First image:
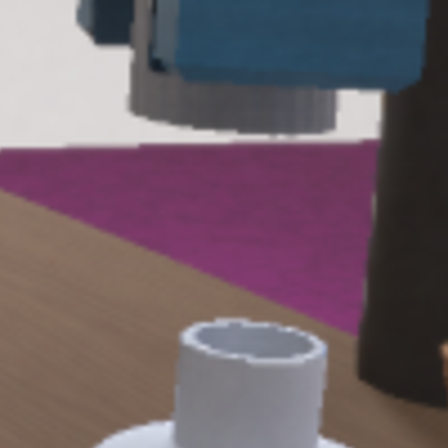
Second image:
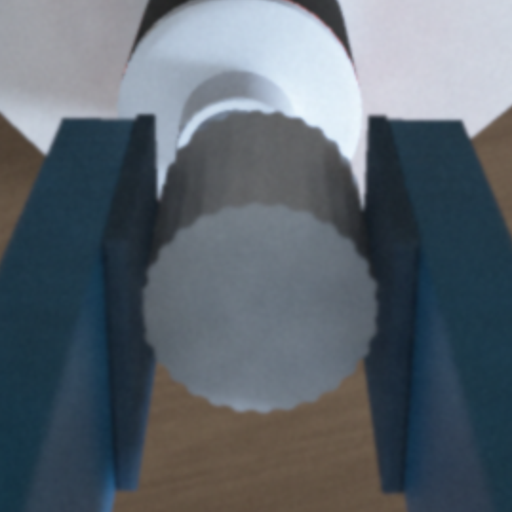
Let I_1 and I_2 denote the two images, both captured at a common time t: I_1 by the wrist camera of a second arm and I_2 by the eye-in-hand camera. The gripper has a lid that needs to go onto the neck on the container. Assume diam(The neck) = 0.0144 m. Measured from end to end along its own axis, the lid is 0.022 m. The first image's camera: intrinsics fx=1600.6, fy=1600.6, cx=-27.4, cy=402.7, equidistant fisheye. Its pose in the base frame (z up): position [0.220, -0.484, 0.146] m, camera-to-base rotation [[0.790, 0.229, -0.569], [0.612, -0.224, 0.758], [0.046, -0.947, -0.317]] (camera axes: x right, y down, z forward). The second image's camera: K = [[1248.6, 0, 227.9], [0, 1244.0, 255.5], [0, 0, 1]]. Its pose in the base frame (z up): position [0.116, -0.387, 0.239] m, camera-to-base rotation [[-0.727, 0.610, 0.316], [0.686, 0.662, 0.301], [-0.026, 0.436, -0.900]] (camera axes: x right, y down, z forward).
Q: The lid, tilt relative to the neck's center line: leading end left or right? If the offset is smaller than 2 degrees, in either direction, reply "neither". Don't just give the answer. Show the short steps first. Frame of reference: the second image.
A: Leading end at (260, 203)
20 mm back along its center line: (259, 298)
If it were straight, that would be at (259, 298)
The difference has a component of 0.0 px right
At about 11.88 px/mm, that's 0.0 / 11.88 = 0.0 mm
Its rear end leans asin(0.0 / 20) = 0° that way
So: neither
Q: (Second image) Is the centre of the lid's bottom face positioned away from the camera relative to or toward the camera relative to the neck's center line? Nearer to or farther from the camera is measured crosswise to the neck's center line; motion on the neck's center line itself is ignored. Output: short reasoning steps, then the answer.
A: The second image: leading end at (260, 203), neck at (236, 157)
The first image: leading end at (231, 118), neck at (254, 340)
Let g be the gap along the axis, d the offset away from the second image's camera, and s the offset to the right in the second image
s ≈ 2.6 mm
In the second image it looks 4.4 mm out along the axis: 0.36 g + 0.93 d - 0.02 s = 4.4
In the first image it looks 20.6 mm out along the axis: 0.96 g + 0.09 d + 0.25 s = 20.6
Solving: g = 21.1 mm, d = -3.4 mm
So: Toward
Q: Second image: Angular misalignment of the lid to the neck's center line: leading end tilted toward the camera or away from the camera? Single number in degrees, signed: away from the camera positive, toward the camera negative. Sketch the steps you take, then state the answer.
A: Leading end at (260, 203)
20 mm back along its center line: (259, 298)
If it were straight, that would be at (259, 298)
The difference has a component of 0.0 px toward the camera
At about 10.47 px/mm, that's 0.0 / 10.47 = 0.0 mm
Its rear end leans asin(0.0 / 20) = 0° that way
So: 0
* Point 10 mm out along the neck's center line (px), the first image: (264, 238)
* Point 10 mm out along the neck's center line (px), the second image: (235, 191)
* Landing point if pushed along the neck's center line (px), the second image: (260, 130)
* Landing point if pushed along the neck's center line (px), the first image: (213, 332)
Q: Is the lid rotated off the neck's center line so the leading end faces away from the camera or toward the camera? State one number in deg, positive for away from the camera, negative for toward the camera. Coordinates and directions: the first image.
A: 0
